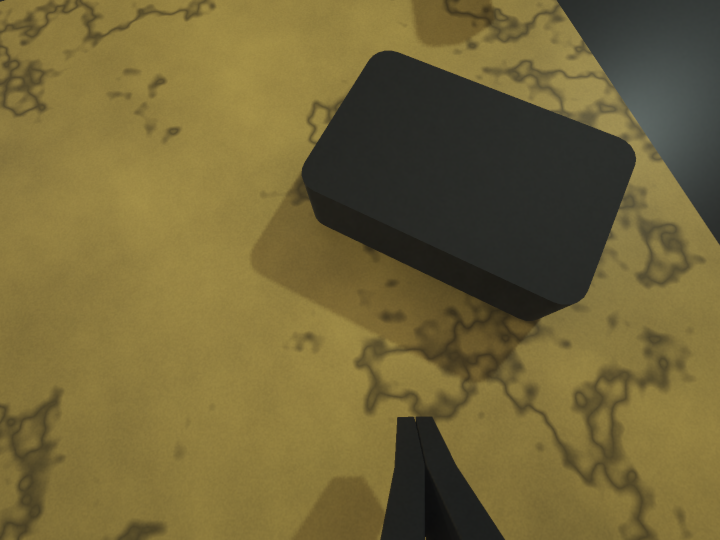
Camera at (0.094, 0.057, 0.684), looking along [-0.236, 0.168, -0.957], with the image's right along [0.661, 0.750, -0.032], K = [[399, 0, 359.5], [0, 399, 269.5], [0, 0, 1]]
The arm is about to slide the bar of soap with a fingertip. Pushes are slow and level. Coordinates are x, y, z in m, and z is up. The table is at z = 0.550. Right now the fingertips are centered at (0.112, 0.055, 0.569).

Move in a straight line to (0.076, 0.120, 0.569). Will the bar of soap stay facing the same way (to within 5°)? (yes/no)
no
